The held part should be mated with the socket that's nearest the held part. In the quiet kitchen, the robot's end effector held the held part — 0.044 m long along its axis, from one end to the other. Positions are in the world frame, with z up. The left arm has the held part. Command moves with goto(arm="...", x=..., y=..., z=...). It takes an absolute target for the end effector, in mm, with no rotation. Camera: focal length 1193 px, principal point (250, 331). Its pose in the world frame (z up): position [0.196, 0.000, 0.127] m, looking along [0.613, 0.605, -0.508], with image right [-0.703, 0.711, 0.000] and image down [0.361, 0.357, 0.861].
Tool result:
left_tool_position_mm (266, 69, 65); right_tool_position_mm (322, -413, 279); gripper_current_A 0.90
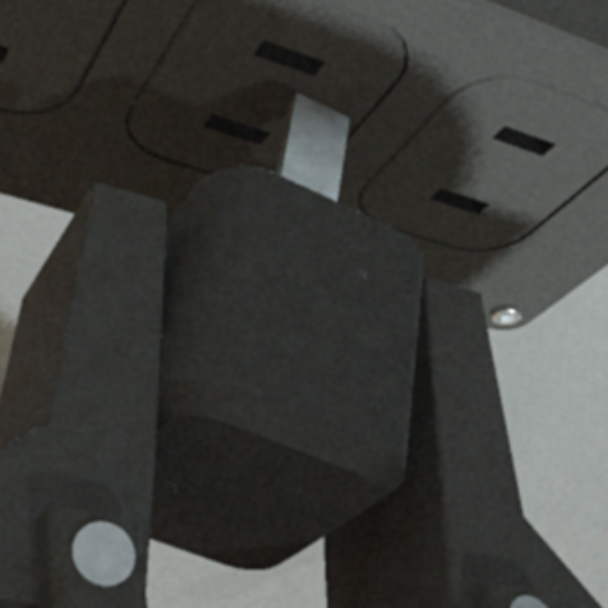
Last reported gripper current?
0.90 A
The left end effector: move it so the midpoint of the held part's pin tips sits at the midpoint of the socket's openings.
goto(arm="left", x=266, y=65, z=61)
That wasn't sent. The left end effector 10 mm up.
goto(arm="left", x=266, y=69, z=75)
